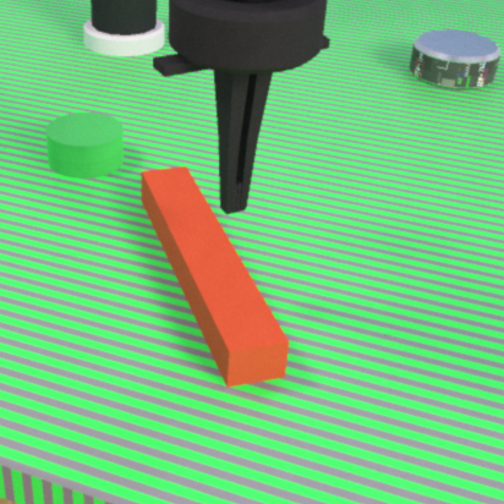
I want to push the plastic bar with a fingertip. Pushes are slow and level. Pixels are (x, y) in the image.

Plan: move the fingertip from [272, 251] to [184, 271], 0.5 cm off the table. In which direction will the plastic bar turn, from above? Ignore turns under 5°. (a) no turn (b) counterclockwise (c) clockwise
b
